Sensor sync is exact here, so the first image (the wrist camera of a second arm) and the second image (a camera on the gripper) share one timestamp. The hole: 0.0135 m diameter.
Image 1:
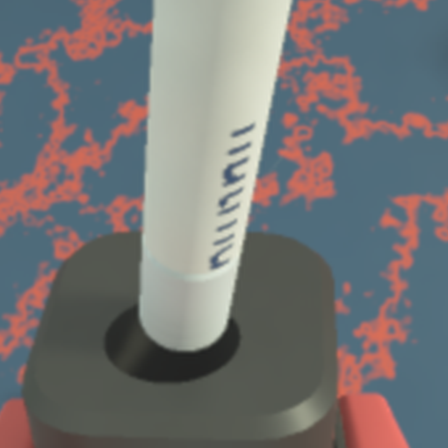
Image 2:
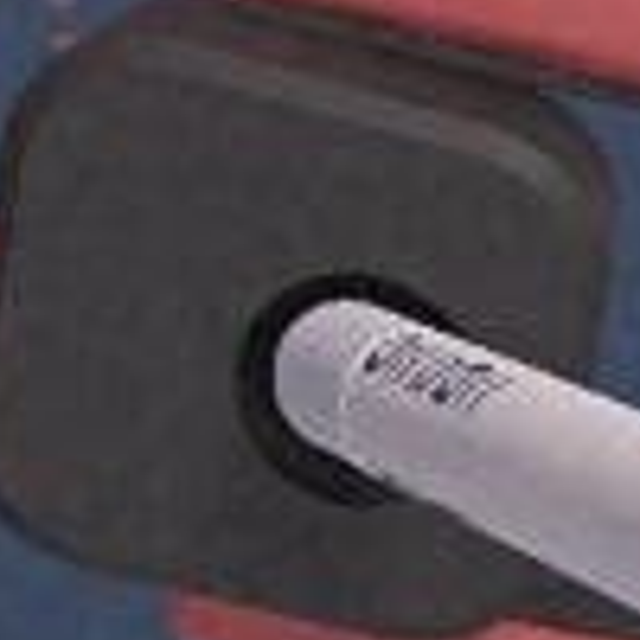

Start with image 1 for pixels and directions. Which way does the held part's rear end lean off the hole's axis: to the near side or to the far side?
near side

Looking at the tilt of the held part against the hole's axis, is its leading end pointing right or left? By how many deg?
left, 5°

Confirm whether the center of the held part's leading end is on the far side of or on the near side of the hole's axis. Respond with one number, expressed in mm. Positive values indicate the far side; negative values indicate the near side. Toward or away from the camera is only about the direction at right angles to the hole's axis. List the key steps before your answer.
Image 1: leading end at [183, 317], hole at [172, 337]
Image 2: leading end at [345, 375], hole at [359, 391]
Let g be the gap along the axis, d the offset away from image 1's camera, and s the offset to the right in image 1
s ≈ 1.2 mm
In image 1 it looks 1.9 mm out along the axis: 0.77 g + 0.63 d - 0.01 s = 1.9
In image 2 it looks -1.0 mm across the axis (right is positive): -0.94 d - 0.34 s = -1.0
Solving: g = 2.0 mm, d = 0.6 mm
=> 0.6

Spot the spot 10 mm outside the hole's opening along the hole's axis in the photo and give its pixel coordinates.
[166, 253]

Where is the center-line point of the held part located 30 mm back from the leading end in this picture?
[209, 103]

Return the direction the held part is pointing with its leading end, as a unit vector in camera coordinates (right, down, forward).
[-0.09, 0.39, 0.92]

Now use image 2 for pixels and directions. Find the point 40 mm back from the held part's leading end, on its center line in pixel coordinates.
[598, 491]

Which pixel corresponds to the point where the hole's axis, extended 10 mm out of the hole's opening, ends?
[343, 427]

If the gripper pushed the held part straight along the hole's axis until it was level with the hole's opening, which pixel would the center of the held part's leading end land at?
[349, 369]

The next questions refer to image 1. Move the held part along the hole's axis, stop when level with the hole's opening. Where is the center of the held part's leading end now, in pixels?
[184, 332]

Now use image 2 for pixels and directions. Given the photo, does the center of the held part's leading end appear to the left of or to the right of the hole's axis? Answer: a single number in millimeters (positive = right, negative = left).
-0.4

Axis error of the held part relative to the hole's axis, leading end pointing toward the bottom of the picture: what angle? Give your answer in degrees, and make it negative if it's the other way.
1
